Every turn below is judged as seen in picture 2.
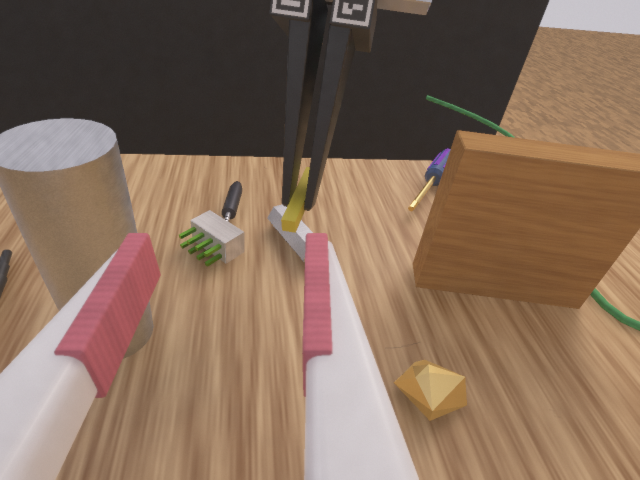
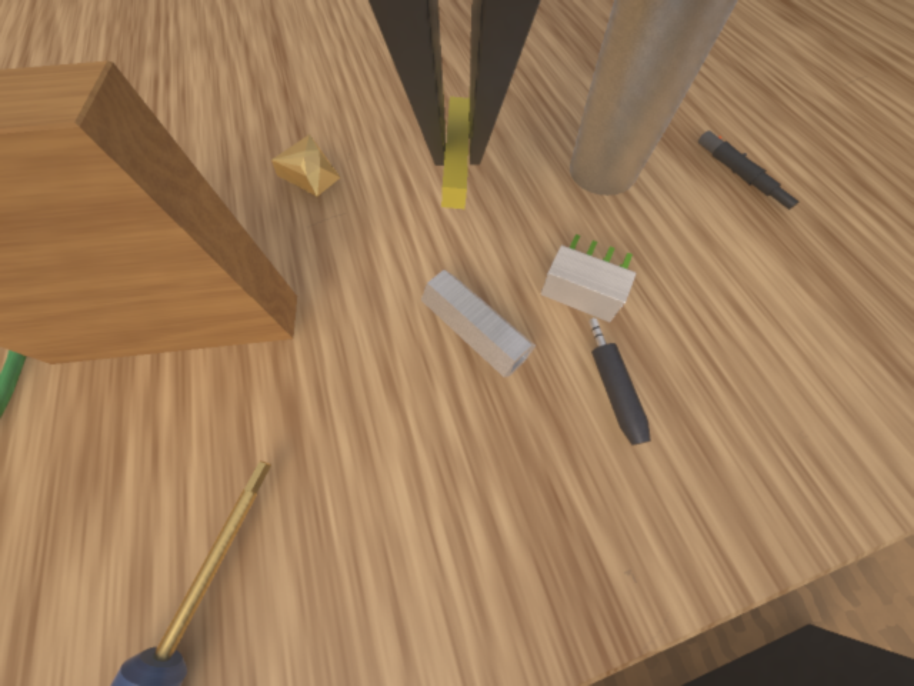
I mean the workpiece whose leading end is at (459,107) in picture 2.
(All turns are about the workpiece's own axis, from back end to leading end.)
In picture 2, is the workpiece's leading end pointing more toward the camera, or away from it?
Away
